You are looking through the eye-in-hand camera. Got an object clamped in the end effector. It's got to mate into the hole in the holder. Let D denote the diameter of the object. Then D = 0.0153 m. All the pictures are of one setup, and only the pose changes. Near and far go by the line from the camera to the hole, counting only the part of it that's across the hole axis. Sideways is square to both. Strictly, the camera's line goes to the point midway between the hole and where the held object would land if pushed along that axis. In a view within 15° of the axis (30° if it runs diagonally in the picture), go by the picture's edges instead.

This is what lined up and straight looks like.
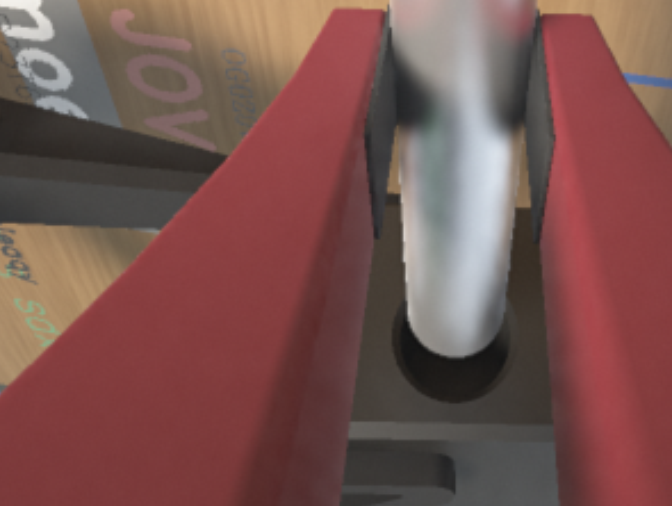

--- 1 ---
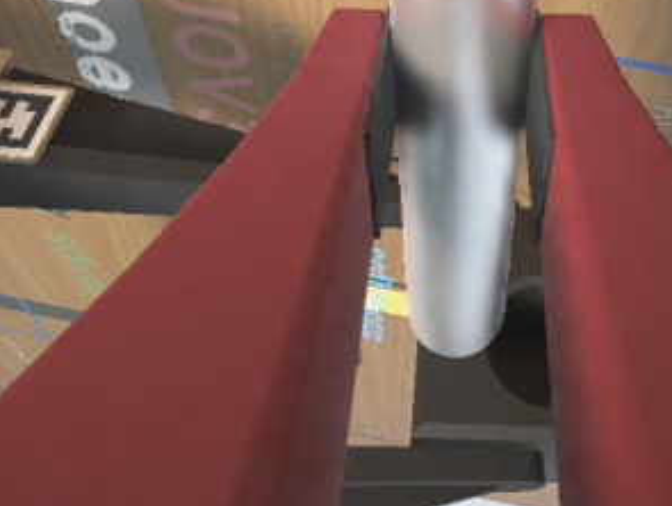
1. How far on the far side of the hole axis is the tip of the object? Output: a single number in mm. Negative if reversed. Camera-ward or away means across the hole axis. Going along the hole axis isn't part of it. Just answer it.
-6.1
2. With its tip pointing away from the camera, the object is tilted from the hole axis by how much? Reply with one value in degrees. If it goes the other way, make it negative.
-6
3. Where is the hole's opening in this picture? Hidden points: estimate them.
(543, 337)

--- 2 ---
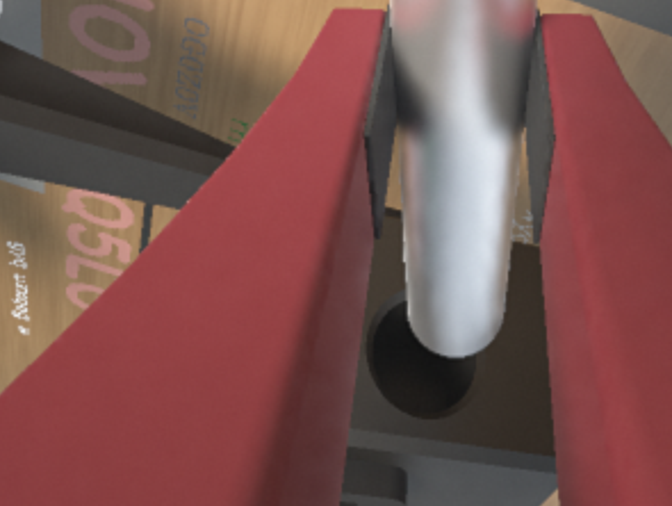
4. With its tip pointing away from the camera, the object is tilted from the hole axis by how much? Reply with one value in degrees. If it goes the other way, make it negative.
9
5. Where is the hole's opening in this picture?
(427, 348)
